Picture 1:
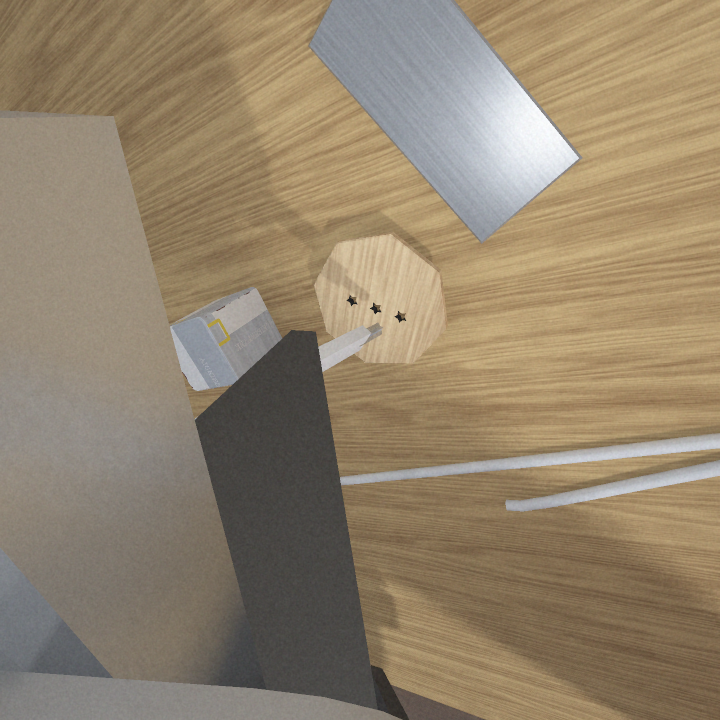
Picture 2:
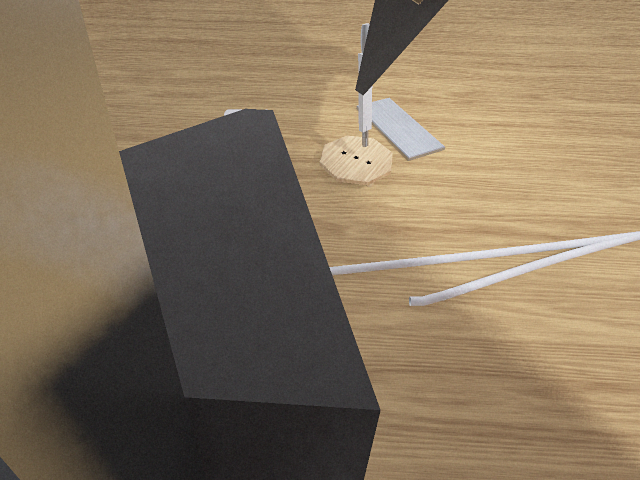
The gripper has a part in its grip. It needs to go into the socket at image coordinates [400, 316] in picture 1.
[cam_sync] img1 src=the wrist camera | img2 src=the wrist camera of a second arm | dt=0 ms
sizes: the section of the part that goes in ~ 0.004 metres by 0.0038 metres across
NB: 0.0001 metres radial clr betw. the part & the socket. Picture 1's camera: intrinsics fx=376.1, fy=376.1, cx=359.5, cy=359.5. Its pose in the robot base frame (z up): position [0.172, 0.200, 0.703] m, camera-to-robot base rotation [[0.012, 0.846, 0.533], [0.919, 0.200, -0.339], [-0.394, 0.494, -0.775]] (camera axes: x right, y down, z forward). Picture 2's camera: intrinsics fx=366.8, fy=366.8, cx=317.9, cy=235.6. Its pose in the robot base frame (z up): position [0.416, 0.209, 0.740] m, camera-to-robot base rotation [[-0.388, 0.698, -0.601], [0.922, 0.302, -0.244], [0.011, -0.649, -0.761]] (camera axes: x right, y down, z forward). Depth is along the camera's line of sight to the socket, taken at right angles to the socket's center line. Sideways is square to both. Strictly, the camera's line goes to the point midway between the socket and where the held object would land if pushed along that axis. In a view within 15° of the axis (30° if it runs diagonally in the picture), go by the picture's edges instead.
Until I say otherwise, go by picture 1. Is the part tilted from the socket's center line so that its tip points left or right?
Right
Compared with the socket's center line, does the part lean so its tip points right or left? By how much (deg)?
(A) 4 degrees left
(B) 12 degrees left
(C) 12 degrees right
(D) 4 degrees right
C
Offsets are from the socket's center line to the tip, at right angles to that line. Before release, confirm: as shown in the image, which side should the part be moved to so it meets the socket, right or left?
Right
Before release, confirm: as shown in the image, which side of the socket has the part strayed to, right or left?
Left
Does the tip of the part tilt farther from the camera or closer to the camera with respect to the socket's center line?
Farther
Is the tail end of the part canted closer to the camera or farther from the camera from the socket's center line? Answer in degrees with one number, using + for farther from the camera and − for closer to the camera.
-2
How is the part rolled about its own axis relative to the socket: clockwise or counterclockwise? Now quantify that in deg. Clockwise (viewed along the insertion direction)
Clockwise, 19 degrees
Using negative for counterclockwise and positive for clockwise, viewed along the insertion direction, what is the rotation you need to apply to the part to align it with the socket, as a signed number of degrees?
-19°
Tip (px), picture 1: [378, 328]
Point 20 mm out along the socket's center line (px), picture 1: [380, 344]
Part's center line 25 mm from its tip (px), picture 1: [332, 353]
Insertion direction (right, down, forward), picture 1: [0.39, -0.49, 0.78]
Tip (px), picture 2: [365, 146]
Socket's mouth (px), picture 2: [368, 162]
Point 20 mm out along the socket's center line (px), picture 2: [372, 135]
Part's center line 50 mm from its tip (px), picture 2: [365, 59]
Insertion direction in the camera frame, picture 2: [-0.01, 0.65, 0.76]
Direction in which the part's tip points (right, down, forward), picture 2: [0.08, 0.78, 0.62]
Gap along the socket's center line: 11.4 mm
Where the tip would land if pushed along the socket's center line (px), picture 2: [363, 160]
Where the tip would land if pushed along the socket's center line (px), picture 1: [390, 314]
